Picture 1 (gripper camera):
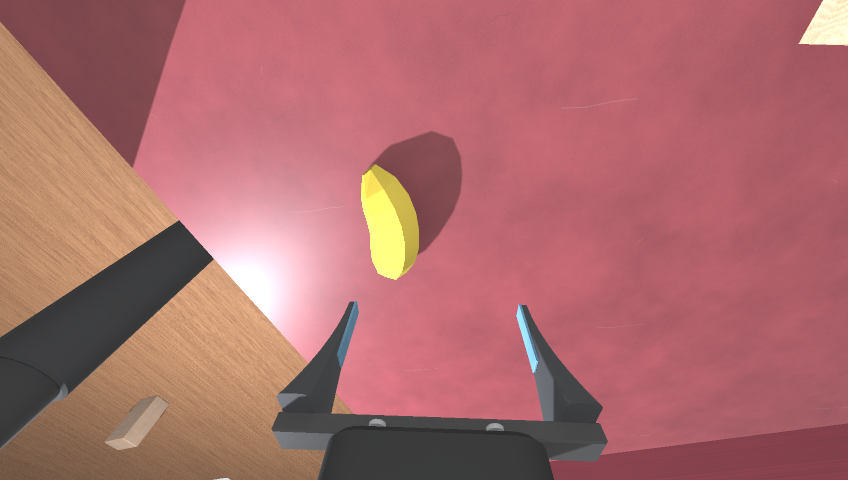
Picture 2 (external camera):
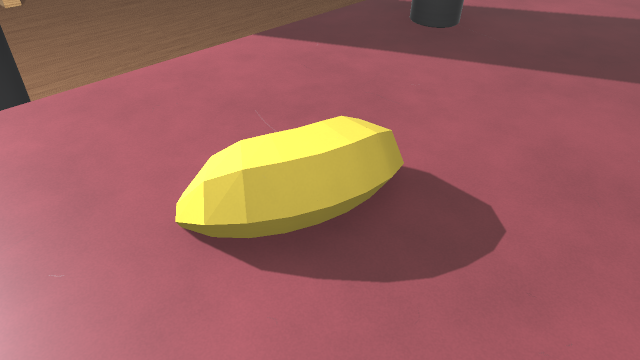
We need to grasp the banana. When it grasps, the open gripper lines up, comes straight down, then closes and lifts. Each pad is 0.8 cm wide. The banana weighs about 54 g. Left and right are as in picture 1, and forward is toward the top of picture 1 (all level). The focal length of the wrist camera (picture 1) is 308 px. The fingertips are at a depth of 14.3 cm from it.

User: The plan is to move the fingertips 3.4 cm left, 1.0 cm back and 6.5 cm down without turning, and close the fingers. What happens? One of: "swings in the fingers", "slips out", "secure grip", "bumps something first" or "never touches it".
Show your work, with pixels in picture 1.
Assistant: Open fingertips: [331, 247] and [441, 248]
Their height above the table: 3.7 cm
Way in: clear.
Between the pads: nothing. They close 0.5 cm short of it.
Answer: never touches it

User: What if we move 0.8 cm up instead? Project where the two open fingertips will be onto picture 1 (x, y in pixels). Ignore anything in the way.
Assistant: [353, 319] and [521, 323]

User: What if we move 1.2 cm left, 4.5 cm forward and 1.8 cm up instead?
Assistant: [298, 247] and [515, 249]

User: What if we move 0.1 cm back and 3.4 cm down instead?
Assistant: [371, 264] and [503, 266]

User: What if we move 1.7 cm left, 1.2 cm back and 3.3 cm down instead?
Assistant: [343, 280] and [471, 282]

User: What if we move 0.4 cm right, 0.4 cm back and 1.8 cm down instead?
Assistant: [374, 288] and [516, 291]

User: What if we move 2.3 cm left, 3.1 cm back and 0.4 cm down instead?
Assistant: [323, 342] and [461, 346]

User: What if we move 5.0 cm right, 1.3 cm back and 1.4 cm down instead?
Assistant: [461, 308] and [605, 311]

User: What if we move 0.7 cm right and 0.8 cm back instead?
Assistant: [374, 319] and [529, 322]
